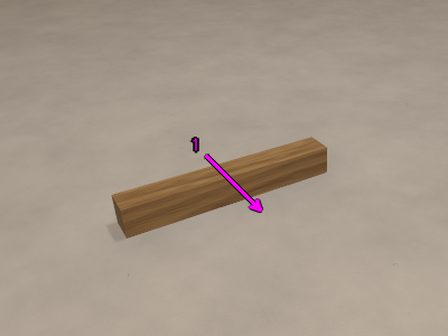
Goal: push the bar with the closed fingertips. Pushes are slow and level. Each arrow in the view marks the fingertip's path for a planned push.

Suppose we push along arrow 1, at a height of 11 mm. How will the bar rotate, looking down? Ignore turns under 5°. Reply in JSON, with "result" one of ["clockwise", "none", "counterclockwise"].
{"result": "clockwise"}
